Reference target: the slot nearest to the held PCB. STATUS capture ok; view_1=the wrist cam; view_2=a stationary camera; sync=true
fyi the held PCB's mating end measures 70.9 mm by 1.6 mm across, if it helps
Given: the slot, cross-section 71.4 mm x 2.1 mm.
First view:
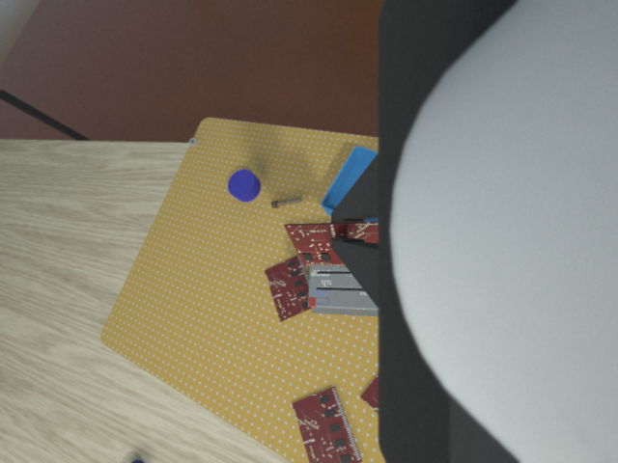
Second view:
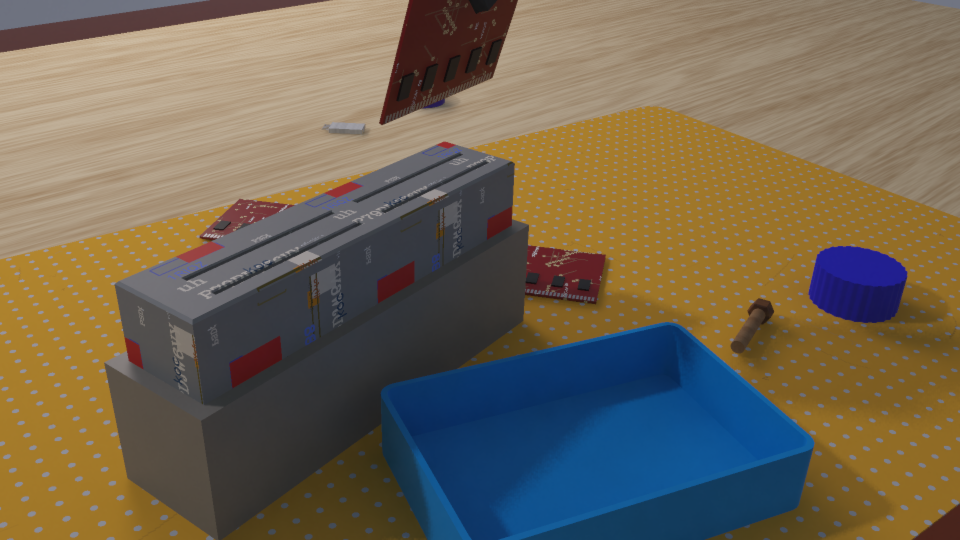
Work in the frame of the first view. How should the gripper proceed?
Swing the held PCB's tail end 3 deg to the left and 19 deg toward the bottom of the picture, pivoting on its leading end. Then push it straight in.
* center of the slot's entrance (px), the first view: (354,272)
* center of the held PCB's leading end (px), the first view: (347,265)
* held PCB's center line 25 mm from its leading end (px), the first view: (343,248)
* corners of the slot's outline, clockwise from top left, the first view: (317,271), (394,271), (394,273), (317,273)
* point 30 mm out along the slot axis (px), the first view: (349,267)
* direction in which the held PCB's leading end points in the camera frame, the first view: [0.22, 0.59, 0.78]
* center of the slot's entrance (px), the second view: (439,184)
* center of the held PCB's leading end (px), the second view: (439,99)
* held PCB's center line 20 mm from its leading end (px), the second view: (451,57)
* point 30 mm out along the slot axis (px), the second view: (439,117)
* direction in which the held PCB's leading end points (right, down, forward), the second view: [-0.27, 0.71, 0.65]
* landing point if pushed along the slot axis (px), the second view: (438,184)
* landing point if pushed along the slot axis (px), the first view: (354,272)
